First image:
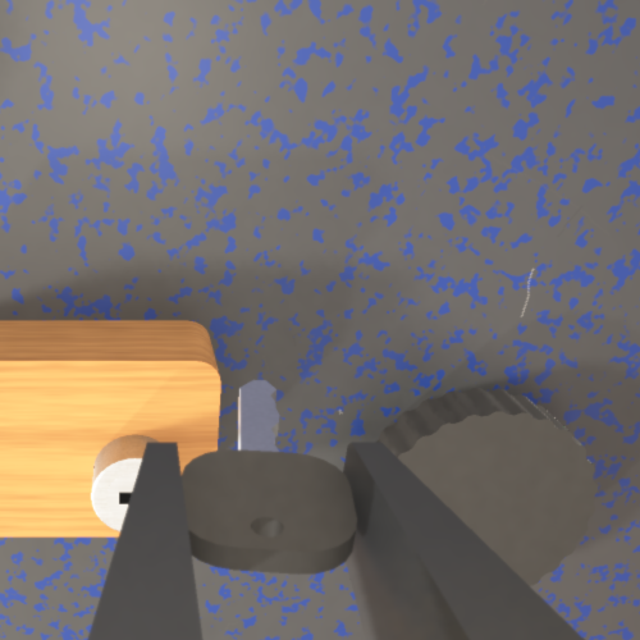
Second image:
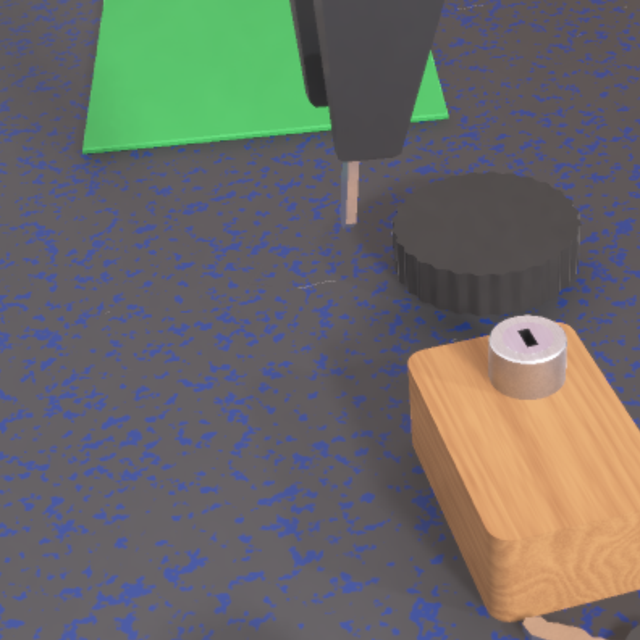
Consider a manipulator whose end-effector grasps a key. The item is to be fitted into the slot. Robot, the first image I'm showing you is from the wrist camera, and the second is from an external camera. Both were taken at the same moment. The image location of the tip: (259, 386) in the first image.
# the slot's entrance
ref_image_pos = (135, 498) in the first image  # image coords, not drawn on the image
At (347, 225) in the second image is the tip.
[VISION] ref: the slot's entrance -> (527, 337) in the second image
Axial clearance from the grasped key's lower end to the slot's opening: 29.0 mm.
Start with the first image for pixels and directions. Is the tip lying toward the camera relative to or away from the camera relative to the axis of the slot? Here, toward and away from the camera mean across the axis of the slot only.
Toward
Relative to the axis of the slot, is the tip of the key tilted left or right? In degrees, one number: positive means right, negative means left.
7
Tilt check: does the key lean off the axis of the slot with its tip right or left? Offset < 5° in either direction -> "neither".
Right
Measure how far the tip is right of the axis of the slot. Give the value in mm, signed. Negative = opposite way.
25.6
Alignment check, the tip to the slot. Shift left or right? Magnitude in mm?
25.6 mm left
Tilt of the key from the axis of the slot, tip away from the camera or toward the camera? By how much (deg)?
4° toward
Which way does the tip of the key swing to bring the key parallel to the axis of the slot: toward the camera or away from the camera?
Away
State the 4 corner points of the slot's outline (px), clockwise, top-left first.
(119, 492), (151, 492), (151, 504), (119, 504)
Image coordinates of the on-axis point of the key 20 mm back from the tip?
(262, 450)
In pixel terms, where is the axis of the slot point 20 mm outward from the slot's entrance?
(135, 550)
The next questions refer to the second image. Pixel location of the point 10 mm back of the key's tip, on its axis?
(348, 191)
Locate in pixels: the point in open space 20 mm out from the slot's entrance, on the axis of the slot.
(528, 270)
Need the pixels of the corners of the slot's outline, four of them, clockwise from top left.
(517, 330), (528, 328), (538, 344), (527, 347)
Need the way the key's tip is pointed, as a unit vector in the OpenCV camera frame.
[-0.05, 0.71, 0.70]
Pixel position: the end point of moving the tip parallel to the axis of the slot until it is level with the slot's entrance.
(355, 323)
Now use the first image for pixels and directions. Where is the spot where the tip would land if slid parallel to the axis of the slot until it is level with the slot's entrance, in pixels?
(238, 328)
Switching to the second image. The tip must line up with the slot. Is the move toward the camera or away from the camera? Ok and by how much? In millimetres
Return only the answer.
8.5 mm toward
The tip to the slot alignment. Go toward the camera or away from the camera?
Toward
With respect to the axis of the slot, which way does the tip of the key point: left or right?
Left
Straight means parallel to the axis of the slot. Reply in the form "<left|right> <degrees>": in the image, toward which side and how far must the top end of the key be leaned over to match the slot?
left 6
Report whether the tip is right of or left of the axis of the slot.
Left
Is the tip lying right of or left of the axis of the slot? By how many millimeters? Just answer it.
42.1 mm left
